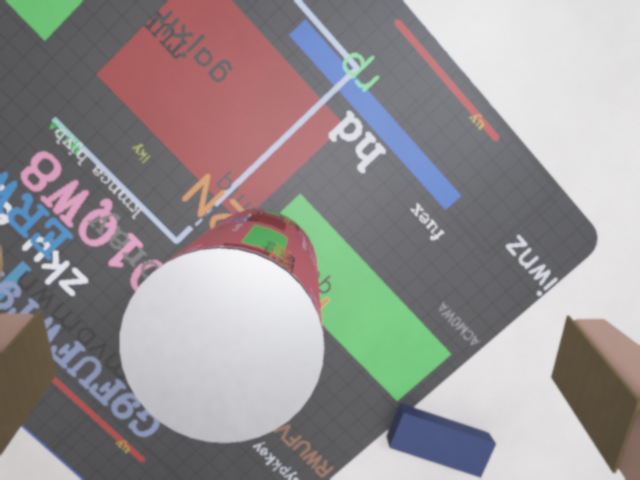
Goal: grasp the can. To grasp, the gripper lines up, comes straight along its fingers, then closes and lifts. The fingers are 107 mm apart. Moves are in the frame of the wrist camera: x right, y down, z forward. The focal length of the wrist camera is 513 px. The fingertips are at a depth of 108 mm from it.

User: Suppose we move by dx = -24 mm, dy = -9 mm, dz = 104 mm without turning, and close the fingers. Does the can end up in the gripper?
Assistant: Yes.
